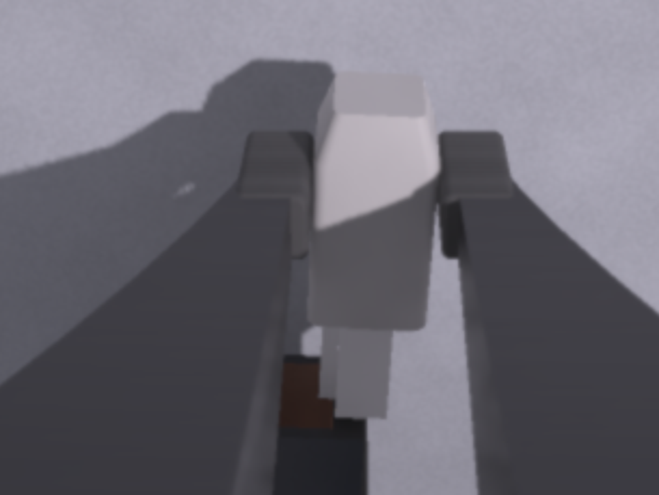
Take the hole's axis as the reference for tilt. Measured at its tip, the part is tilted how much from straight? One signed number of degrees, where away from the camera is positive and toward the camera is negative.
+1.9°
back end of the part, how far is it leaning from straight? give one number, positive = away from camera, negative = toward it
-1.9°
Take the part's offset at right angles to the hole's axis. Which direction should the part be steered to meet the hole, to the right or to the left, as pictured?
It should be steered to the left.
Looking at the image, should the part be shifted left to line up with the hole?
Yes
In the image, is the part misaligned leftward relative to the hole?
No
